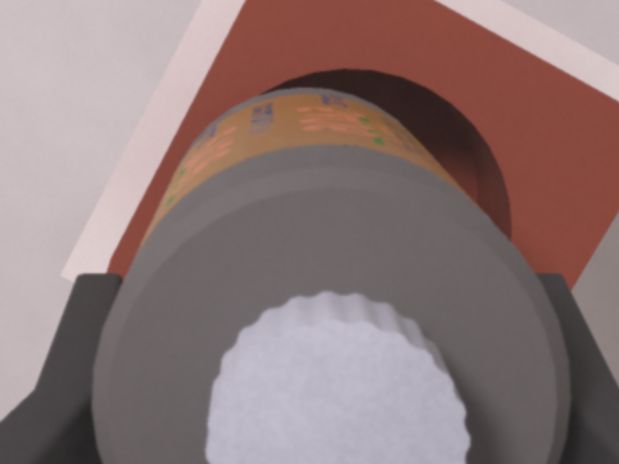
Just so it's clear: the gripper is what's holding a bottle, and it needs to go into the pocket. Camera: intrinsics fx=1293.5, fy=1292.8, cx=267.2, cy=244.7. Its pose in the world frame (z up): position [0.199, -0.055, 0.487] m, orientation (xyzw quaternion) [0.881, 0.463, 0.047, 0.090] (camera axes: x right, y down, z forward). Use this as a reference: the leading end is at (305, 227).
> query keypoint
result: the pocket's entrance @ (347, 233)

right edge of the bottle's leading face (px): (434, 227)
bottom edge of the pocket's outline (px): (345, 390)
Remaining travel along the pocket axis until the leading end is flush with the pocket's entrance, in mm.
Hard to tell when looking along the axis: about 0 to 13 mm. A side view would settle it.
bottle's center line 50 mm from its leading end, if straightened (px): (314, 288)
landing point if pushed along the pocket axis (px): (304, 225)
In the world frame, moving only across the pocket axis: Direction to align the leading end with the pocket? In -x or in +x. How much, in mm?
+x, 6 mm
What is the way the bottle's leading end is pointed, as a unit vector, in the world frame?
[0.00, 0.00, -1.00]
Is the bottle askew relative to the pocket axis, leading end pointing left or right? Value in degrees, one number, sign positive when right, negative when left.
0
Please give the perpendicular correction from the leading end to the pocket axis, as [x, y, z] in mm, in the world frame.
[6.1, 5.9, 0.0]
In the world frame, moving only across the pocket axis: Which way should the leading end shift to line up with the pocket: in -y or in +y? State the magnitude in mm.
+y, 6 mm
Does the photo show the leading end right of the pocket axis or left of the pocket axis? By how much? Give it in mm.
left, 8 mm
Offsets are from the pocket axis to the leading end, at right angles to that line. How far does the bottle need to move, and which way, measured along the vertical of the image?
2 mm toward the bottom
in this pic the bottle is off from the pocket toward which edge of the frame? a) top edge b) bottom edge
a
